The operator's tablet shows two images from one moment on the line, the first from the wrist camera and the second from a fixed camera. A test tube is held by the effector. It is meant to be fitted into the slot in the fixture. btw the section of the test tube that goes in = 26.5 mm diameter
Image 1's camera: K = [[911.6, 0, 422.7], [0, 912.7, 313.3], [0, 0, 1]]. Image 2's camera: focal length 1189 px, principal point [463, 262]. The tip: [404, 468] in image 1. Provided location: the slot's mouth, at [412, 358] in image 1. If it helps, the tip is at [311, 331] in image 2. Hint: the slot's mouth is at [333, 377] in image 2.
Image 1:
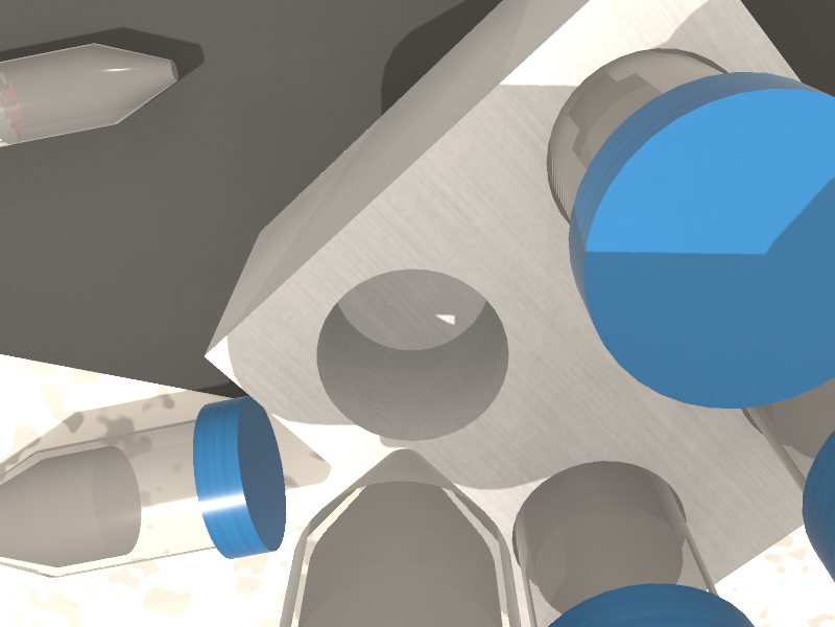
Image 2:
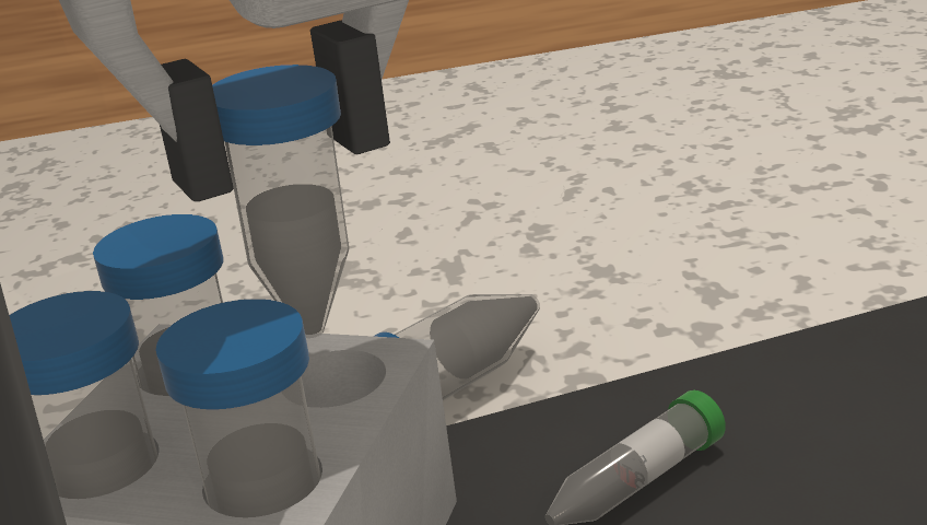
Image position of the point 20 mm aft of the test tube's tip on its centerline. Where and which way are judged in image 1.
[402, 555]
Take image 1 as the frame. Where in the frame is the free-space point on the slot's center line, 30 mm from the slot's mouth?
[414, 477]
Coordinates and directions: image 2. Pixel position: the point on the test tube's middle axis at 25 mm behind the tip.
[297, 249]
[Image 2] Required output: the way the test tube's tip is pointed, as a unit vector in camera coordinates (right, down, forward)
[0.08, 0.88, 0.47]
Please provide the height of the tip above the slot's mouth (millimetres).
7.1
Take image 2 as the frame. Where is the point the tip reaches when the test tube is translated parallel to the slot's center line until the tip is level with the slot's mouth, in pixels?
[316, 354]
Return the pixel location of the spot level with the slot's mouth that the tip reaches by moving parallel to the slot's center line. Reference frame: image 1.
[404, 442]
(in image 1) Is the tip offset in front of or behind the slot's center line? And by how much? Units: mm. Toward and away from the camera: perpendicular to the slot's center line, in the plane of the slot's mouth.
14.2 mm behind
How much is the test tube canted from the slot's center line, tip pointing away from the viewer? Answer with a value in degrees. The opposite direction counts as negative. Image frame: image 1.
+2
